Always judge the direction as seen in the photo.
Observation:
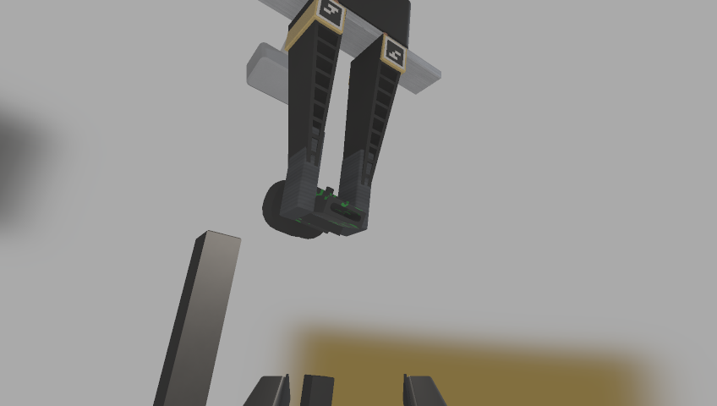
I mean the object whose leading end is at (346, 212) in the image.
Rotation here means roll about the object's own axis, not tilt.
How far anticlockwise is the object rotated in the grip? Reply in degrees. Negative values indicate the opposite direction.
-5

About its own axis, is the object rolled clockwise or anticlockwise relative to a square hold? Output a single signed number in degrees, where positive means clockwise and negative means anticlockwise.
5
